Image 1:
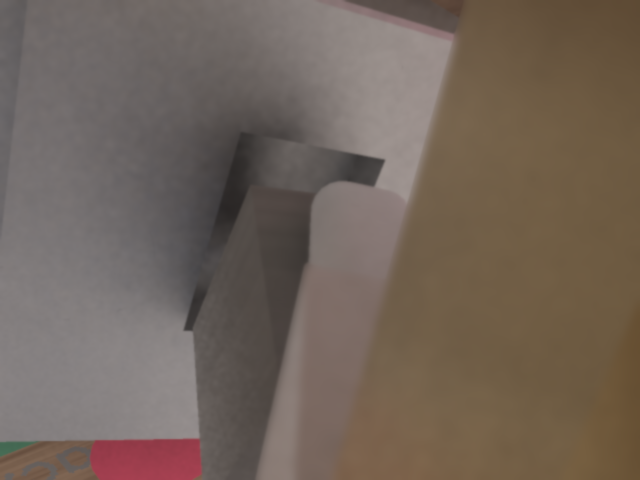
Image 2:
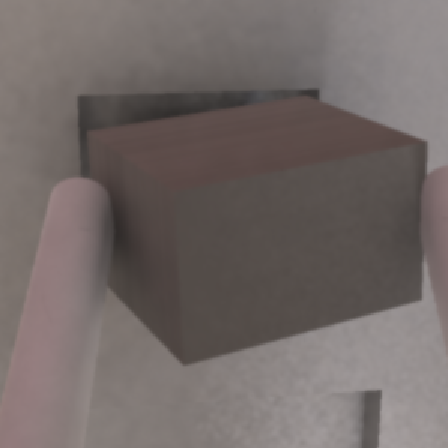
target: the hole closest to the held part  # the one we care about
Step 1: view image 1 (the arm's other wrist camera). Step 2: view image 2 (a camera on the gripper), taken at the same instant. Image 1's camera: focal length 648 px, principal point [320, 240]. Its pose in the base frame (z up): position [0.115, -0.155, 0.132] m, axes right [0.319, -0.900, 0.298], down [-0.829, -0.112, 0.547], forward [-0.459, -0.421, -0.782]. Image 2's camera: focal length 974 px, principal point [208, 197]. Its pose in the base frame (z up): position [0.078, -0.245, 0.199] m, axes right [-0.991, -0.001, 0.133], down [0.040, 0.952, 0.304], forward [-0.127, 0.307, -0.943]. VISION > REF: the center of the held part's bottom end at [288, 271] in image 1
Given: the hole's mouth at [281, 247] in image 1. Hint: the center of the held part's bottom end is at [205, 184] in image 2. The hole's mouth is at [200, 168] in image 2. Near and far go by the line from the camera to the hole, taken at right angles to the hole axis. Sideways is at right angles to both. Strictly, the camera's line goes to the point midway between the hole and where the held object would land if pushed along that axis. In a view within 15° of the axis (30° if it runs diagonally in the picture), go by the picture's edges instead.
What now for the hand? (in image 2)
Swing the held part's tail end 16.6° left and 8.1° to the near side, pivoting on its leading end. Turn it 2.8° clockwise, as seen from its tail end. Then slide it straight in.

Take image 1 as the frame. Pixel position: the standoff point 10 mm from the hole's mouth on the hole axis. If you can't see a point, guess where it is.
[296, 280]

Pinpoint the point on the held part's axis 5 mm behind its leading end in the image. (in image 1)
[292, 295]

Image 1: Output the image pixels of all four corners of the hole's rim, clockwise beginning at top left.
[240, 131], [385, 159], [312, 337], [183, 330]

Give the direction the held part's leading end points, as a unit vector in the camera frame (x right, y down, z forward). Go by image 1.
[-0.17, -0.78, 0.60]

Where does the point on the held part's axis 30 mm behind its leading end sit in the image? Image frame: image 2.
[299, 244]

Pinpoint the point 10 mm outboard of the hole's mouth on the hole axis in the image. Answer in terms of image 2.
[208, 185]

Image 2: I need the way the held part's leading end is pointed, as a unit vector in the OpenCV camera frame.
[-0.44, -0.29, 0.85]

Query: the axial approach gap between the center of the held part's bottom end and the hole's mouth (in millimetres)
7.5 mm

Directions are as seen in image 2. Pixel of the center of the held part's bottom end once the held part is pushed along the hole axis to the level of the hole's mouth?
[199, 172]

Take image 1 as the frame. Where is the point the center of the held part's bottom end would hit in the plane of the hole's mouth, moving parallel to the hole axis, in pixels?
[277, 246]

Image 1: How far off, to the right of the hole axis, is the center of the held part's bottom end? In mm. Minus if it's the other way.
-0.5
